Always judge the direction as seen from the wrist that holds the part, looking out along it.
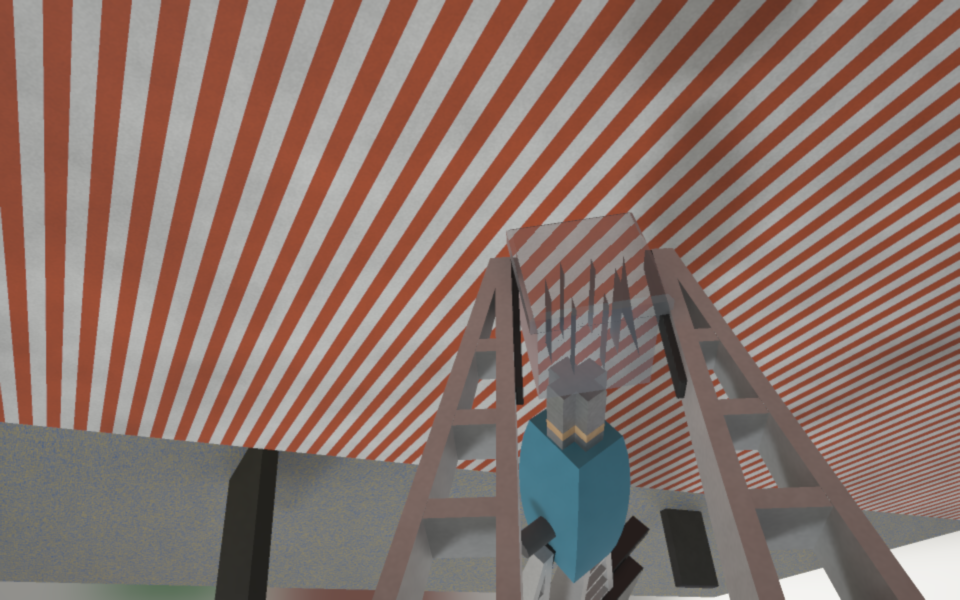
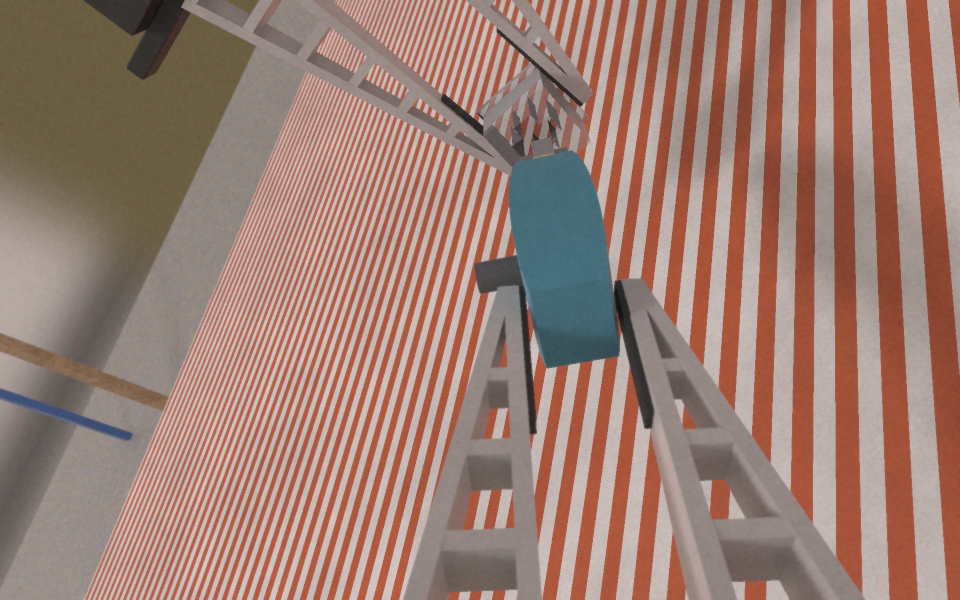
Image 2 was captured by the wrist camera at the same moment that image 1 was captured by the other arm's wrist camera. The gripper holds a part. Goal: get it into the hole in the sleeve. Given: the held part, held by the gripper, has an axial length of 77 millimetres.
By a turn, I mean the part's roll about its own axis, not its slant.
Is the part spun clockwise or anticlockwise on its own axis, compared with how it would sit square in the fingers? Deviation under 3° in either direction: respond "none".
Anticlockwise

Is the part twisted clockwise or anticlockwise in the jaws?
Anticlockwise
